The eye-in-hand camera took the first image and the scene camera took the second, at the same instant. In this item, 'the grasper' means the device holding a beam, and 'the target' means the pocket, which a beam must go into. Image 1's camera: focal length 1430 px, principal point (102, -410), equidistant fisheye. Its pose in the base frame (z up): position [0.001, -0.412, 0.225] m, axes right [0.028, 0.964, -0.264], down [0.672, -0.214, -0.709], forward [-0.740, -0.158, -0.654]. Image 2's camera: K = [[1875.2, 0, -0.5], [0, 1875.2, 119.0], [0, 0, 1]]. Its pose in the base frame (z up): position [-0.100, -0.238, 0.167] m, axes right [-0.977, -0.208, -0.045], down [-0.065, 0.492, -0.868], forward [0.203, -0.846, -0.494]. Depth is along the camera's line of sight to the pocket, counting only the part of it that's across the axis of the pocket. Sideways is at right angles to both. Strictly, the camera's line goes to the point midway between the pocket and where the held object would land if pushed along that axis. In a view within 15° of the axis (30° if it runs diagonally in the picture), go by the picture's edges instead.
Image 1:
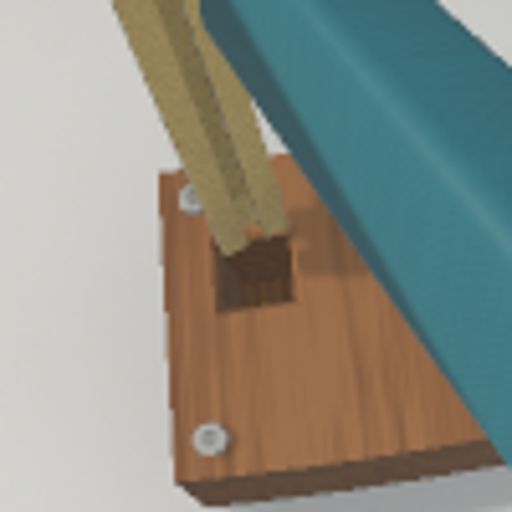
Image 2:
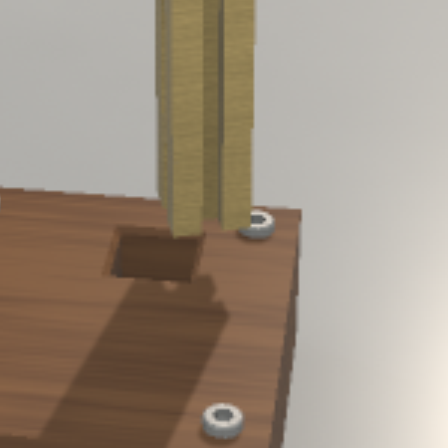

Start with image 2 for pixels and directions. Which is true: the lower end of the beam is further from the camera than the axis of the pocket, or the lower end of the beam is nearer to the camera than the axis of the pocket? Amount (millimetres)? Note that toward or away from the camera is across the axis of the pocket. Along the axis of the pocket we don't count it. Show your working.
Image 2: tip at (203, 209), pocket at (154, 253)
Image 1: tip at (243, 212), pocket at (255, 270)
Let g be the gap along the axis, d the offset away from image 2's camera, and s the offset to the right in image 2
s ≈ 6.3 mm
In image 2 it looks 5.6 mm out along the axis: 0.83 g + 0.56 d - 0.01 s = 5.6
In image 1 it looks 2.5 mm across the axis (right is positive): -0.97 d + 0.25 s = 2.5
Solving: g = 7.5 mm, d = -1.0 mm
Final answer: nearer, 1.0 mm
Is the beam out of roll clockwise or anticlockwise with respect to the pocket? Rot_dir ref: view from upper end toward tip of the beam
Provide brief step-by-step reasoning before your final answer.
Across its tip, its midline runs from (165, 214) to (241, 205)
Matched to the pocket, that would run from (164, 207) to (242, 212)
So it's rolled about 19° anticlockwise
Final answer: anticlockwise
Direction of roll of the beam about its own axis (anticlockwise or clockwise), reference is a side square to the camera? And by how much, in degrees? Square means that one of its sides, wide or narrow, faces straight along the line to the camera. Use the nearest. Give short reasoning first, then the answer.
Across its tip, its midline runs from (165, 214) to (241, 205)
Square to the camera, that would run from (164, 209) to (243, 210)
So it's rolled about 13° anticlockwise
Final answer: anticlockwise, 13 degrees
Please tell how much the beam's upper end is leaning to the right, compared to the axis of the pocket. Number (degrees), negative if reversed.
0
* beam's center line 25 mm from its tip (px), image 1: (216, 141)
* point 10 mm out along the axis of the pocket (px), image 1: (242, 247)
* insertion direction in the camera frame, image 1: [0.26, 0.71, 0.65]
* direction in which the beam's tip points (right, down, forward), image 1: [0.22, 0.72, 0.66]
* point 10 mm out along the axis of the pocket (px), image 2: (154, 188)
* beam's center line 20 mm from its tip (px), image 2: (203, 76)
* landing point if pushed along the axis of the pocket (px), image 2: (203, 257)
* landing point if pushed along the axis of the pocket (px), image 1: (252, 230)
